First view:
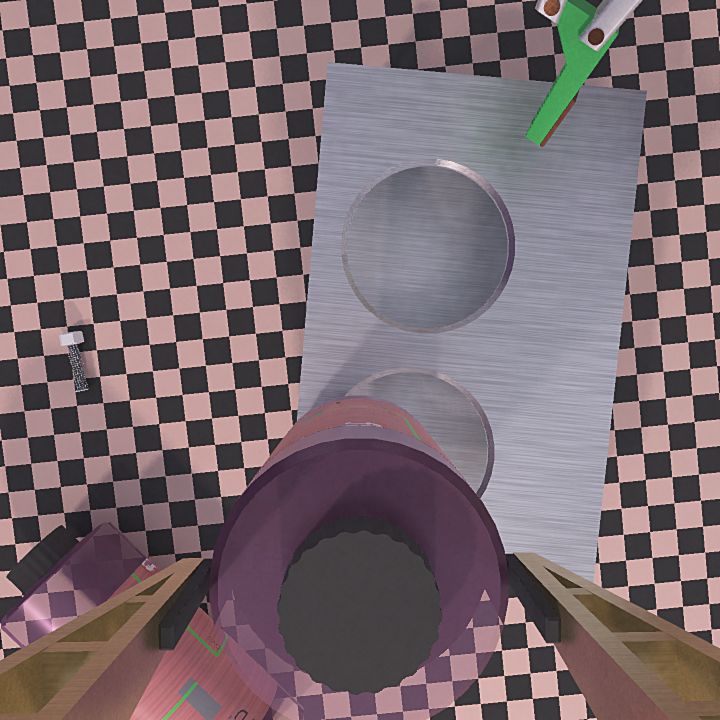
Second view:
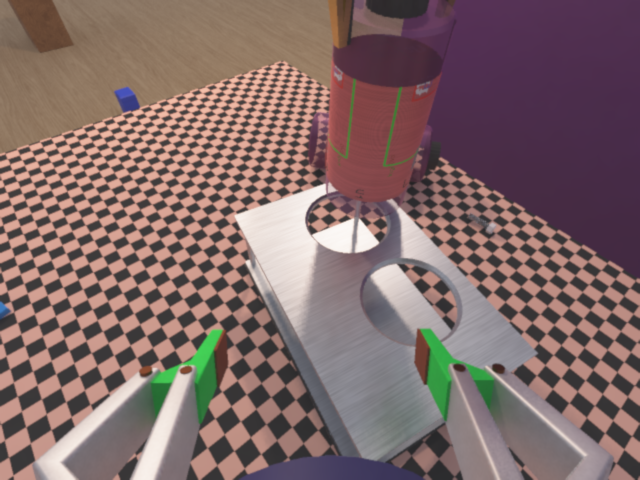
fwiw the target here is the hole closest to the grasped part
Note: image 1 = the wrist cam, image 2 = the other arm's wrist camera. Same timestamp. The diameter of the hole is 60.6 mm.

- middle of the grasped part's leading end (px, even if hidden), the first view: (357, 477)
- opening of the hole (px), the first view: (408, 452)
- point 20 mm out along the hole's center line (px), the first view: (412, 462)
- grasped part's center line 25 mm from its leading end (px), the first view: (357, 491)
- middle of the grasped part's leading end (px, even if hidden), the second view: (364, 190)
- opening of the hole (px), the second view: (347, 219)
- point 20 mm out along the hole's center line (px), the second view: (349, 200)
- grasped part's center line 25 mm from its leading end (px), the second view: (369, 164)
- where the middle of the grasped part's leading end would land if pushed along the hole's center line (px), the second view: (362, 204)
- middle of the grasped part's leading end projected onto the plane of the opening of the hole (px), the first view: (357, 469)
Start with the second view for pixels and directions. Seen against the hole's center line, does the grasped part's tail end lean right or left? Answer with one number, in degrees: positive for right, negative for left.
1
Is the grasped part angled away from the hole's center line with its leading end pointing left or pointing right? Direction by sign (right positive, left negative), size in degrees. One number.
-1
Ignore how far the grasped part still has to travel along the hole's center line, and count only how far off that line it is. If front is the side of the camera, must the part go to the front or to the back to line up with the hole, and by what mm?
To the front, 17.5 mm.
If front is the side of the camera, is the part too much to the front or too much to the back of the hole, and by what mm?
Too much to the back, 17.5 mm.
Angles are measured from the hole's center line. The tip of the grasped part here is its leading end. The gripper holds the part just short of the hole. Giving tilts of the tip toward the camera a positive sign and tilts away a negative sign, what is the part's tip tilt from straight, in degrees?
-2°
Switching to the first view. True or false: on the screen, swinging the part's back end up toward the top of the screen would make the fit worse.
True
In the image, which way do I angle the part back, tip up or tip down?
Tip up
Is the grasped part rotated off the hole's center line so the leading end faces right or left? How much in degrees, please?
1° left
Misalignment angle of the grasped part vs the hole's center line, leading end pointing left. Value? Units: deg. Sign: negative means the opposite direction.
1
